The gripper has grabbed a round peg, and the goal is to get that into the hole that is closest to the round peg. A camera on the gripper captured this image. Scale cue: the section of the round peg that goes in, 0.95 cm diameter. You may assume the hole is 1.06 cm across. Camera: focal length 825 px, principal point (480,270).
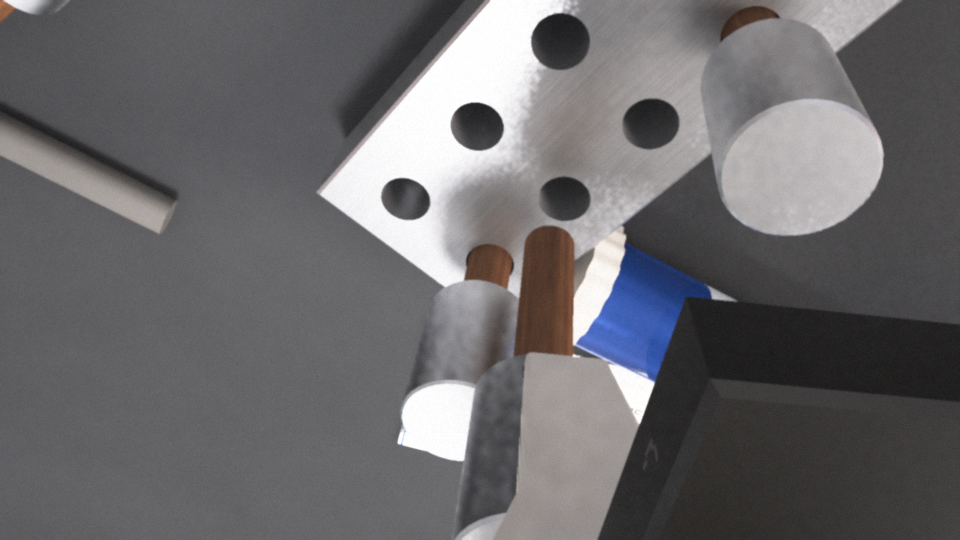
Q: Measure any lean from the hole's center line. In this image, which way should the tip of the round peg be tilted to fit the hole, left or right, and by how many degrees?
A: Right, 1.8 degrees
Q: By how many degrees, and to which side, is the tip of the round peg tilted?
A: 1.8° to the left
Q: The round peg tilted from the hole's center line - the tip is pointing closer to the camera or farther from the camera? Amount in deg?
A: farther, 1.4°
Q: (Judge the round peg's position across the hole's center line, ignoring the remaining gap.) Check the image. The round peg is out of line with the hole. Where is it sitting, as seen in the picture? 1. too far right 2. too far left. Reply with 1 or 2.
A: 2
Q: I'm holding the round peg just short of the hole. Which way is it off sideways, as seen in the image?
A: Left.
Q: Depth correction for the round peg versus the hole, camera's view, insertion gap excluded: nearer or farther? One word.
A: nearer
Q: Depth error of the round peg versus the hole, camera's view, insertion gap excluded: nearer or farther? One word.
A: farther
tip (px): (549,246)
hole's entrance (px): (564,199)
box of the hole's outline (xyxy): [538, 176, 590, 220]
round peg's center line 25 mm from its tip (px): (544,331)
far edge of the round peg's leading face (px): (547,266)
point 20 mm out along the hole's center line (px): (558,257)
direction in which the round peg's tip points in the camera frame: [0.10, -0.58, 0.81]
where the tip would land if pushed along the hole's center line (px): (554,203)
